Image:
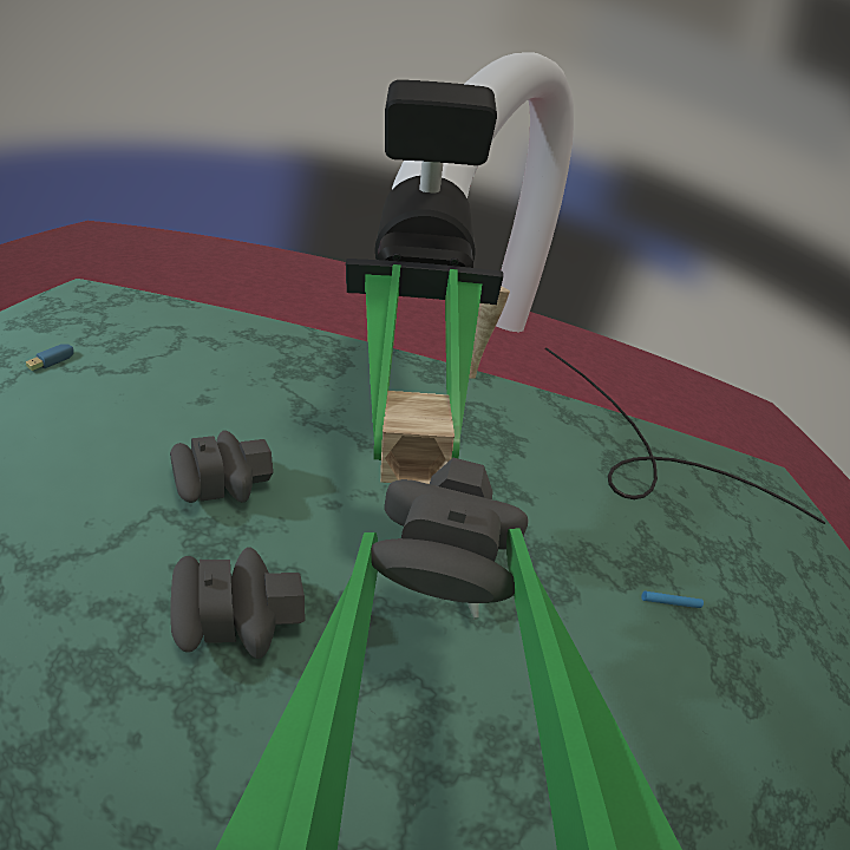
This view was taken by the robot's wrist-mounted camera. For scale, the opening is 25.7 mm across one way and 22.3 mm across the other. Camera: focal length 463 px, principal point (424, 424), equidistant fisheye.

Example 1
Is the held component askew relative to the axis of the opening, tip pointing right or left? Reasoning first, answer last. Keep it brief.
Tip at (462, 482)
50 mm back along its center line: (441, 574)
If it were straight, that would be at (475, 576)
The difference has a component of 33.7 px left
At about 3.26 px/mm, that's 33.7 / 3.26 = 10.3 mm
Its rear end leans asin(10.3 / 50) = 12° that way, so its tip points right
=> Right

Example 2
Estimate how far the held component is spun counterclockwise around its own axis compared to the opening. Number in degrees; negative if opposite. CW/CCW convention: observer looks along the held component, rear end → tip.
-5

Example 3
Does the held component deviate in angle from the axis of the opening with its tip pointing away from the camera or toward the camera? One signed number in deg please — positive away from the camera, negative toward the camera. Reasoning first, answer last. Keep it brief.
If it were straight, the held component would be seen about 36° from end-on
It's seen about 36° from end-on
Its rear end leans 36 - 36 = 0°
=> 0

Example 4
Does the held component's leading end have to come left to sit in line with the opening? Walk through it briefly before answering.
Tip at (462, 482), opening at (416, 460)
Gap along the axis ≈ 11.6 mm
Pushed straight in, it lands at (460, 465)
Its miss has a component of 43.9 px right
Scale that way ≈ 2.44 px/mm
Offset = 43.9 / 2.44 = 18.0 mm
=> Yes

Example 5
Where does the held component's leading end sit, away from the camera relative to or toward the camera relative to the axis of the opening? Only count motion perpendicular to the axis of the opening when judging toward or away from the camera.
Away

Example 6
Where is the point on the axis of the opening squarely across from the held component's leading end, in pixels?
(416, 476)
